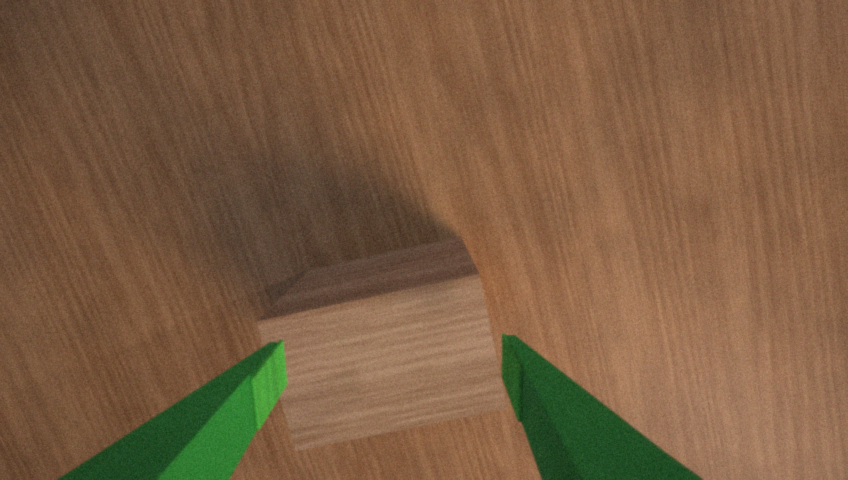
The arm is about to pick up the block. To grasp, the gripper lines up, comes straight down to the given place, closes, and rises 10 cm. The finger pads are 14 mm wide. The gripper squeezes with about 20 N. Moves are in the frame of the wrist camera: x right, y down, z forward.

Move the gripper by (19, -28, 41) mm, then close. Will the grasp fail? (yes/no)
yes

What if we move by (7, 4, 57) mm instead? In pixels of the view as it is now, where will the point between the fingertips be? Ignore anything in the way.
(418, 332)

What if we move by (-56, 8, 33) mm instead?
(244, 354)
